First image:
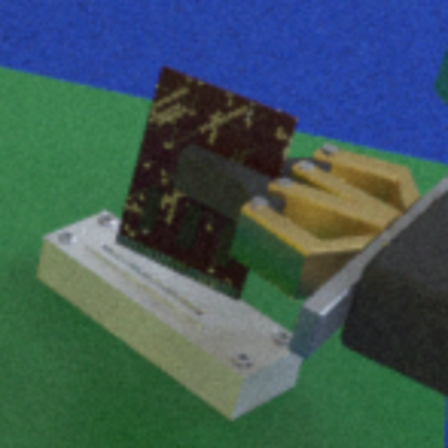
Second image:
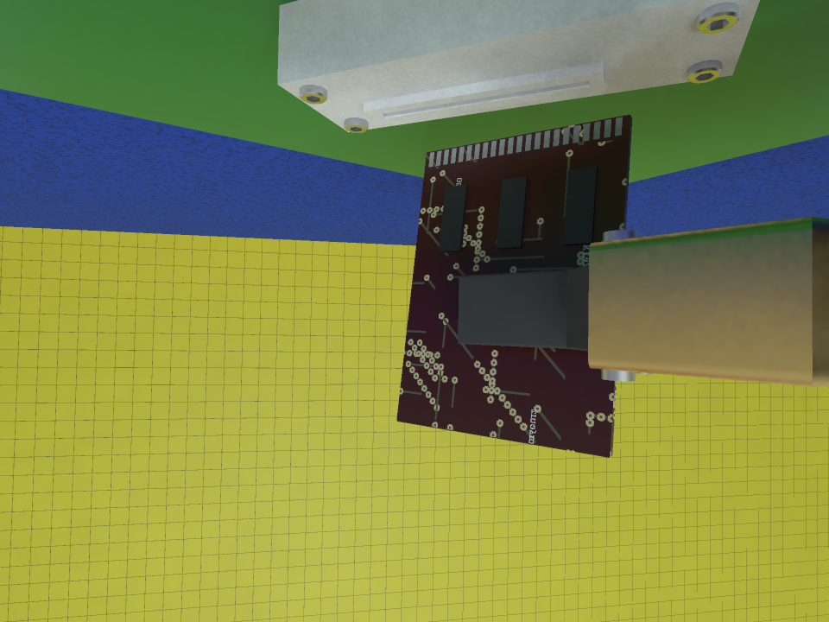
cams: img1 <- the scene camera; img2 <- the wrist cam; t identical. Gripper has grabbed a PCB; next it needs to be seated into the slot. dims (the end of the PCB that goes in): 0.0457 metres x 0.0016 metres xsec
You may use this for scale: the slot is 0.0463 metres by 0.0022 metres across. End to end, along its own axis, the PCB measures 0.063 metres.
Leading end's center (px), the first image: (175, 271)
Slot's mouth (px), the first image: (151, 278)
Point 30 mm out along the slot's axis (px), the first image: (168, 203)
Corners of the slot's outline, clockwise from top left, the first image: (98, 245), (103, 243), (206, 314), (201, 316)
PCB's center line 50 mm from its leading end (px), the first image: (216, 130)
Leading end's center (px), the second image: (518, 136)
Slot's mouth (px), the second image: (477, 101)
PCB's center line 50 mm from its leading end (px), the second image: (497, 371)
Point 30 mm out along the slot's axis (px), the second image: (475, 237)
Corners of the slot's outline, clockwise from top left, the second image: (381, 114), (587, 81), (588, 86), (385, 118)
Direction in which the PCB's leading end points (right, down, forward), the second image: [0.11, -0.99, 0.13]
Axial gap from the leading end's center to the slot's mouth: 8.8 mm
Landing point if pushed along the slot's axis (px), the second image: (518, 95)
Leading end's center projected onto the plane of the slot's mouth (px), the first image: (170, 293)
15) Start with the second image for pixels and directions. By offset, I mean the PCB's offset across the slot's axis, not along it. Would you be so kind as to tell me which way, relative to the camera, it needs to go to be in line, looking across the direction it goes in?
Away from the camera
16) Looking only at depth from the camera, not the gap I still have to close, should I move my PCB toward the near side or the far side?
Toward the far side.
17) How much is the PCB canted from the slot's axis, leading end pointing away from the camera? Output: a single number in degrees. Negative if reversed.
7
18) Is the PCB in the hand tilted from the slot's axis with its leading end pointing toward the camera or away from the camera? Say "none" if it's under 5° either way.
Away
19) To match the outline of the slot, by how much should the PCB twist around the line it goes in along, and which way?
Clockwise, 11°.
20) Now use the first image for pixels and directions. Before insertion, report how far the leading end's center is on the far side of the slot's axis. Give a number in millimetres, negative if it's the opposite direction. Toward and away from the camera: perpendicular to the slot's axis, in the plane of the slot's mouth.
-5.6
